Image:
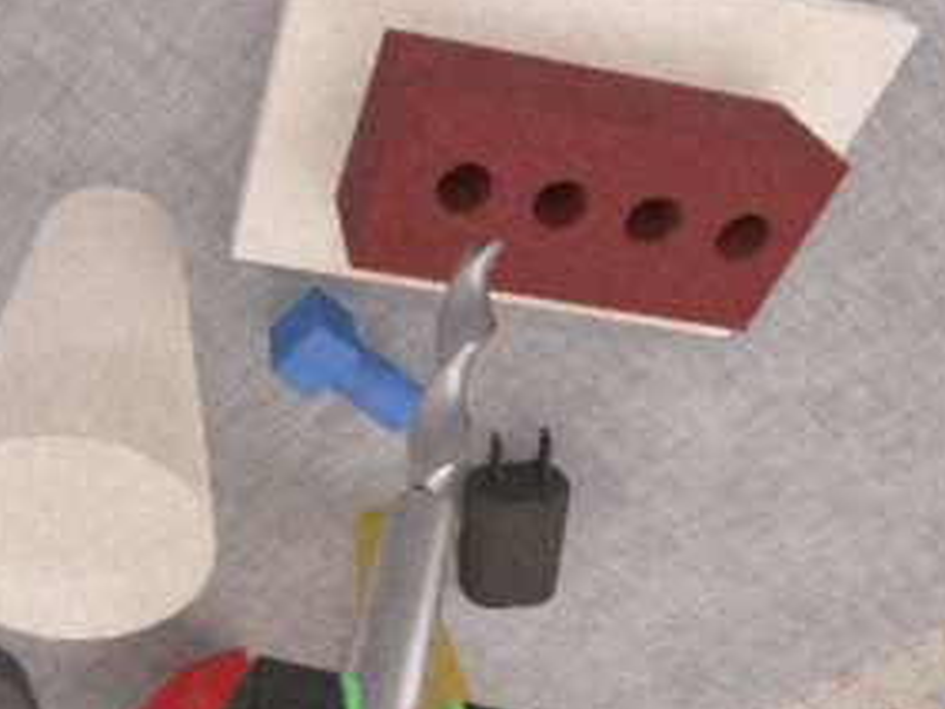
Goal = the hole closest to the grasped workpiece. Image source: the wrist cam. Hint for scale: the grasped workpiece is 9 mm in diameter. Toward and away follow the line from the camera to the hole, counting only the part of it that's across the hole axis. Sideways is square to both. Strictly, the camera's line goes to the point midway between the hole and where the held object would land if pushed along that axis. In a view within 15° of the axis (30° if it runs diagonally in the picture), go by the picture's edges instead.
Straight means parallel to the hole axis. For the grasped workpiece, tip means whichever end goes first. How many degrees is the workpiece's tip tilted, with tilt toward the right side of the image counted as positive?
20.4°

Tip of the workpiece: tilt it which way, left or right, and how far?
20.4° to the left

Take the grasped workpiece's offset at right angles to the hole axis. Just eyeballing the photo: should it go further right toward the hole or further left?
It should go further right.

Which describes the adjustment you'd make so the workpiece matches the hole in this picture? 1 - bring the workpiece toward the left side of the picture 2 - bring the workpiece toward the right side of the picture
2

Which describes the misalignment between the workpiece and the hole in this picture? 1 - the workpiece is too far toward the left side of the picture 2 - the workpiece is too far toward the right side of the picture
1

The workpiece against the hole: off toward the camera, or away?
toward the camera

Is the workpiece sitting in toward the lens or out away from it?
in
